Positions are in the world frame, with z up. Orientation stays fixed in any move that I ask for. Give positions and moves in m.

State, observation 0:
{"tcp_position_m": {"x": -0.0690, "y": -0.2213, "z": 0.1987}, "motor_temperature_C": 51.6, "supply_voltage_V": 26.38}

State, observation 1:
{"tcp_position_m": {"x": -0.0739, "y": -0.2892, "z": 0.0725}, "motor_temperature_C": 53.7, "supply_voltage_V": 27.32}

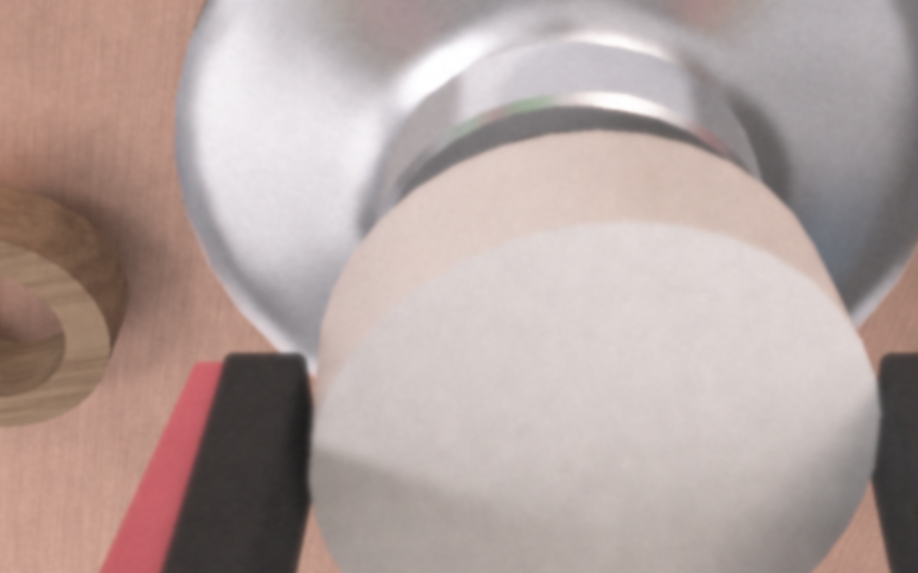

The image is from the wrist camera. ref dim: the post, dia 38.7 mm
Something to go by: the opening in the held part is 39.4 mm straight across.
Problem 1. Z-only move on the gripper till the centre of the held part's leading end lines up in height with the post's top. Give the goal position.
{"x": -0.0739, "y": -0.2892, "z": 0.0578}
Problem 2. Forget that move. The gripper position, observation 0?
{"x": -0.0690, "y": -0.2213, "z": 0.1987}
